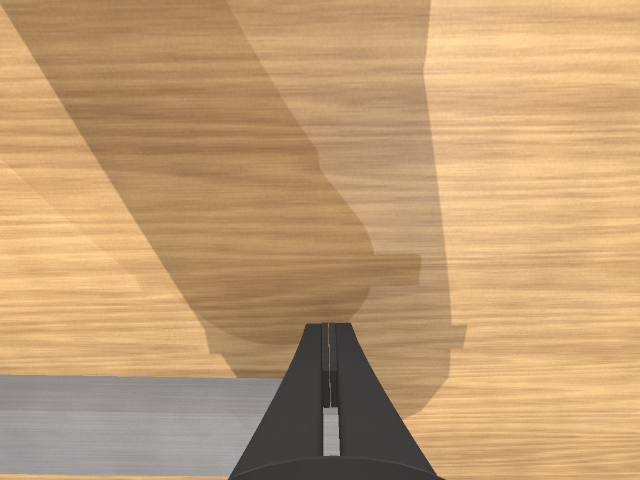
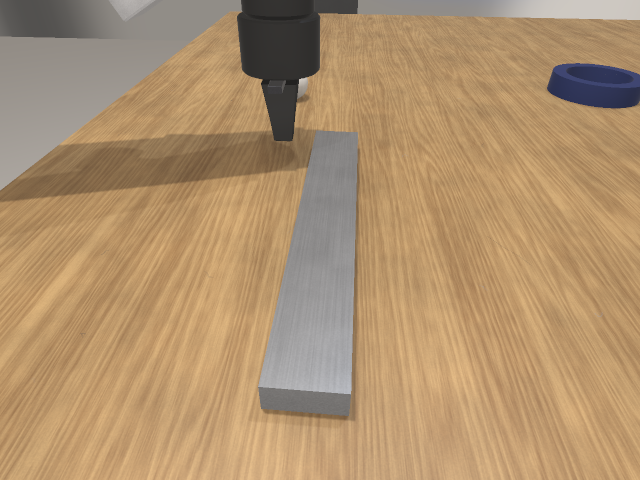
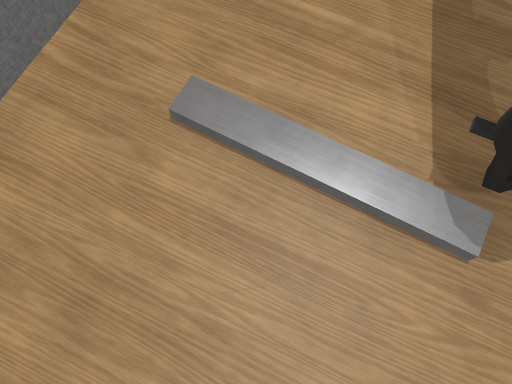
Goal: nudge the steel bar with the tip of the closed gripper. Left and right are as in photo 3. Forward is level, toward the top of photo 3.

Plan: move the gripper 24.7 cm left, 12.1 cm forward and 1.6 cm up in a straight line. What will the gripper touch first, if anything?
Nothing
